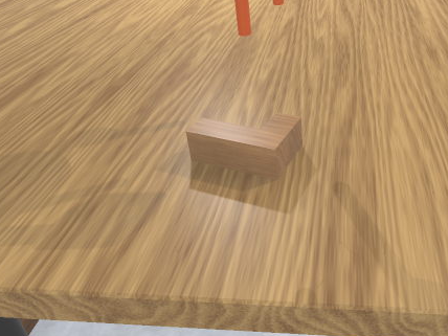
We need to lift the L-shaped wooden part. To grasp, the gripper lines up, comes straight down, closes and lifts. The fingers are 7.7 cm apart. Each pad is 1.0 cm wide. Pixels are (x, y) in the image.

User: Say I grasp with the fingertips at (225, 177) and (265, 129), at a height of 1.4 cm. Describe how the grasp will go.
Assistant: It's held firmly, and lifts cleanly.
